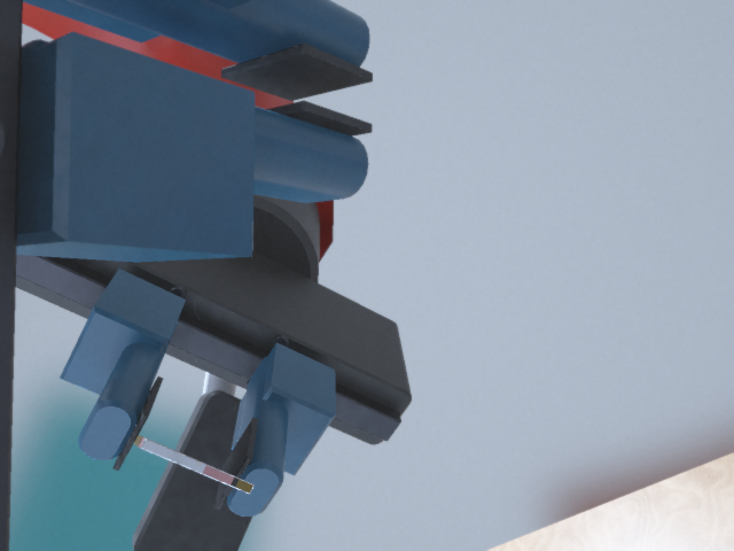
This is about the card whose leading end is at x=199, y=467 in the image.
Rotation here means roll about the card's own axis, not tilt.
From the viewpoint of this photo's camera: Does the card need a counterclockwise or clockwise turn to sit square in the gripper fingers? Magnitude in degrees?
Counterclockwise, 1.0°
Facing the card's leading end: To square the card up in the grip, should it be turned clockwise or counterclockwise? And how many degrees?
Counterclockwise, 1.0°
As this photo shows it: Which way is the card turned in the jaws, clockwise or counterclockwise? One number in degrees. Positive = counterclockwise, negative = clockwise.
-1.0
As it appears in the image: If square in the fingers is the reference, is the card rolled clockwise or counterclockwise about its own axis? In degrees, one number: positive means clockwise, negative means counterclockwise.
1.0
